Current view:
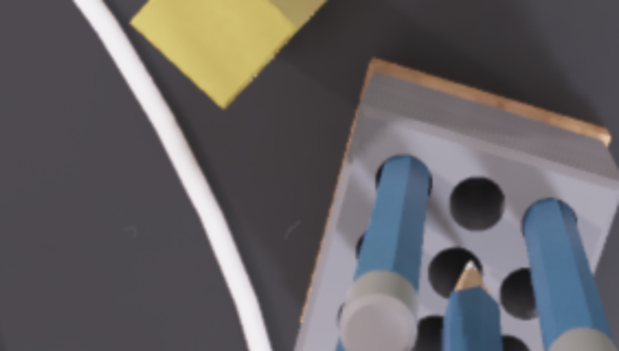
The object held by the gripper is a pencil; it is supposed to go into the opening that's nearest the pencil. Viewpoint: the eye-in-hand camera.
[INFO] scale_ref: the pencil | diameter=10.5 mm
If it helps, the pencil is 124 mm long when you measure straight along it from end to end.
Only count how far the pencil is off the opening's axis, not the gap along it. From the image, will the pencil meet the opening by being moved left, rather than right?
Yes
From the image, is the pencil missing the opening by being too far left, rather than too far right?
No
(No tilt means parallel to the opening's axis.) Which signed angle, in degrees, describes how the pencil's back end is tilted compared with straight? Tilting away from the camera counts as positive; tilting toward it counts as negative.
+2.7°
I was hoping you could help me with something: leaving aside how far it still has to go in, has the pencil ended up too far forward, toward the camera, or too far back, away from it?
forward
